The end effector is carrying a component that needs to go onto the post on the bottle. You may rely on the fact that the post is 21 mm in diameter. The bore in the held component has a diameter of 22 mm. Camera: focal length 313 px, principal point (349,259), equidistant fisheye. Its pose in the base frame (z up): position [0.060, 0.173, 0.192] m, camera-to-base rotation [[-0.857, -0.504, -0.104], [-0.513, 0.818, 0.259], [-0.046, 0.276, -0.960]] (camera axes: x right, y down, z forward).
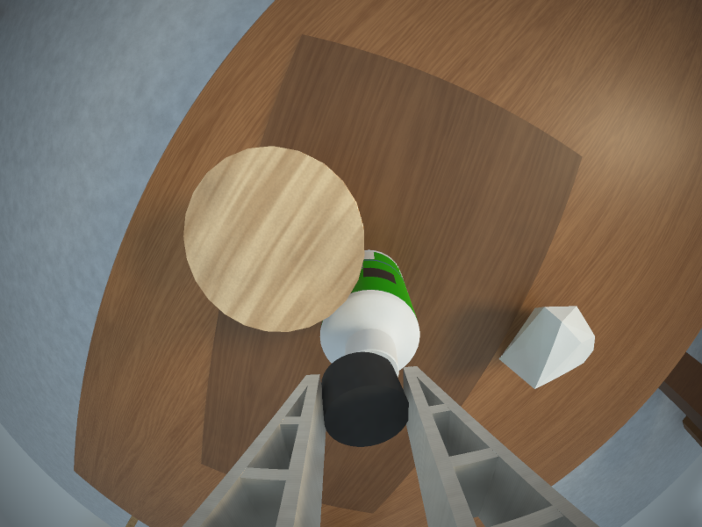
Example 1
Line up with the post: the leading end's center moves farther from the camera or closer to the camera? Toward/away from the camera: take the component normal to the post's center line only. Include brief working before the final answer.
Leading end at (359,382), post at (370,373)
Gap along the axis ≈ 11.4 mm
Pushed straight on, it lands at (359,363)
Its miss has a component of 9.2 px closer to the camera
Scale that way ≈ 2.17 px/mm
Offset = 9.2 / 2.17 = 4.2 mm
Answer: Farther
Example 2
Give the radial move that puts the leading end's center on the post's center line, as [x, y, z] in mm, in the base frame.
[-5.8, 1.4, 0.0]
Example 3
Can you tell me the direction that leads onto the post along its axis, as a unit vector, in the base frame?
[0.00, 0.00, -1.00]
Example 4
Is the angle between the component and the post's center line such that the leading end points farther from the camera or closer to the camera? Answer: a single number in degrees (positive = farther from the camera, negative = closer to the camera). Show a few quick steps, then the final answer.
If it were straight, the component would be seen about 39° from end-on
It's seen about 38° from end-on
Its rear end leans 39 - 38 = 1° closer to the camera, so its leading end points farther from the camera
Answer: 1
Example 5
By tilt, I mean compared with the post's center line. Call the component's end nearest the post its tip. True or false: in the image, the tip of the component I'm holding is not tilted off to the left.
False
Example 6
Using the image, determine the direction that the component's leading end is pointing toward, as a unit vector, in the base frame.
[0.13, 0.10, -0.99]
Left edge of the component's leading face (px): (321,386)
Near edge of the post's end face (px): (371,350)
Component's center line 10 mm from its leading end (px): (363,401)
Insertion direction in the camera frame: [0.05, -0.28, 0.96]
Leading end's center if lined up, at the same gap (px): (371,392)
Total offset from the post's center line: 5.9 mm
